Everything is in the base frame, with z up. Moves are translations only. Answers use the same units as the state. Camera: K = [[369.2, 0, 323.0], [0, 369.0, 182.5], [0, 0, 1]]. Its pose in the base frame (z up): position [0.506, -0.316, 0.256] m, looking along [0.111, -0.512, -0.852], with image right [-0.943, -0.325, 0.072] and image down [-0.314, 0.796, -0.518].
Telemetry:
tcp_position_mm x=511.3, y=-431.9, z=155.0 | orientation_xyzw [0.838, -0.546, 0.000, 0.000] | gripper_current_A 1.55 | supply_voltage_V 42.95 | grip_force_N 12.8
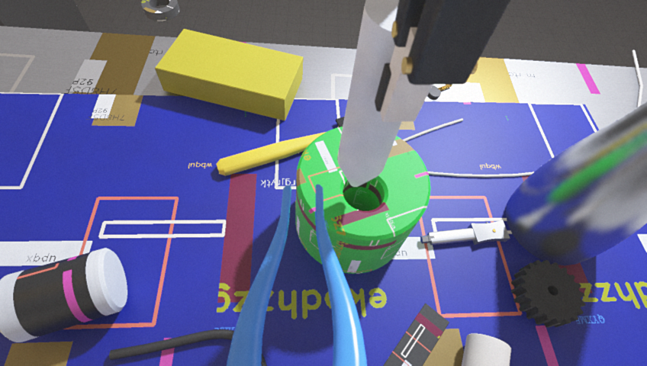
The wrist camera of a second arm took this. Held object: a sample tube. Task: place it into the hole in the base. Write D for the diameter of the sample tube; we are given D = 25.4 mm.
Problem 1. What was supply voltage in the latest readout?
42.95 V
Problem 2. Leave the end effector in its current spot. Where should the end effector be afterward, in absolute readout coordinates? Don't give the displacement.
x=511.3, y=-431.9, z=155.0
